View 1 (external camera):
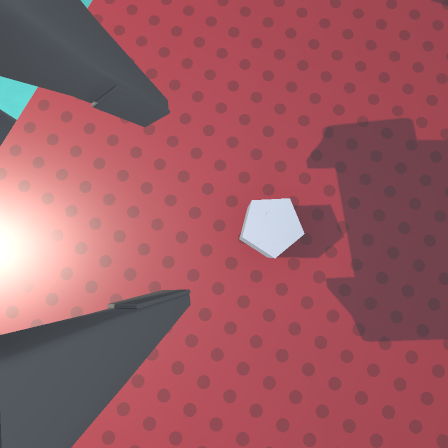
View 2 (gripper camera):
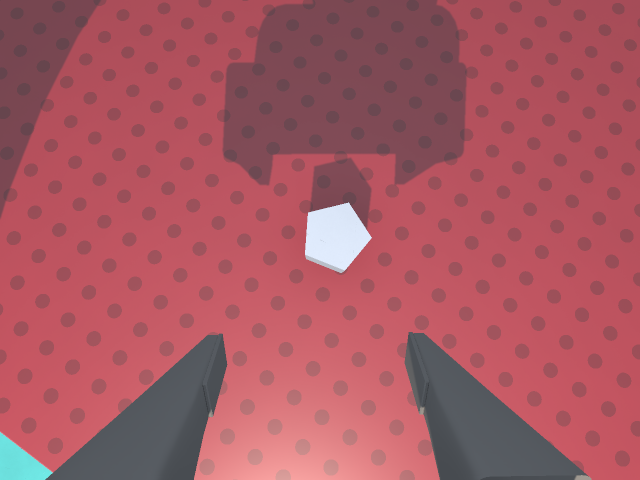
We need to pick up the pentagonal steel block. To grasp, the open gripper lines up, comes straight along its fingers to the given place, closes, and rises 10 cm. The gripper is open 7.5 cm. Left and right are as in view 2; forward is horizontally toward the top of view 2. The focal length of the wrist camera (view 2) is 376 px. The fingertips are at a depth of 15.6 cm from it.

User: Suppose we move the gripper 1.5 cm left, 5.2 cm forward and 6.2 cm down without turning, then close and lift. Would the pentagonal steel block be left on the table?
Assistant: Yes

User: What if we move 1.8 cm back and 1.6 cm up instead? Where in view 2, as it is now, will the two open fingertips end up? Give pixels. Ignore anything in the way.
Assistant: (211, 405) and (417, 403)

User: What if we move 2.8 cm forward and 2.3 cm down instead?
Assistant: (238, 281) and (393, 280)

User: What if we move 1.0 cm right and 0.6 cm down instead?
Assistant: (252, 346) and (425, 345)

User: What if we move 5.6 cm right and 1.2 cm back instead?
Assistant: (362, 380) and (543, 378)
